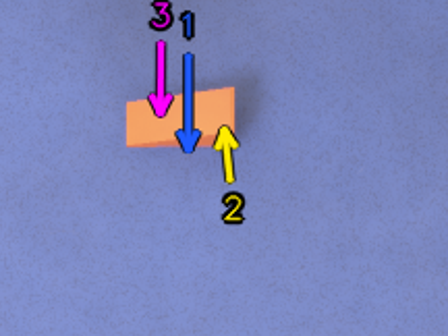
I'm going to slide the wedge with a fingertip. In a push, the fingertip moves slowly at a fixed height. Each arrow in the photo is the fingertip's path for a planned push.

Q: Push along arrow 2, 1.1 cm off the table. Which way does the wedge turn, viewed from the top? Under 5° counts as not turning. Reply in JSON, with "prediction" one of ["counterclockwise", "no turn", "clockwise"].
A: {"prediction": "counterclockwise"}
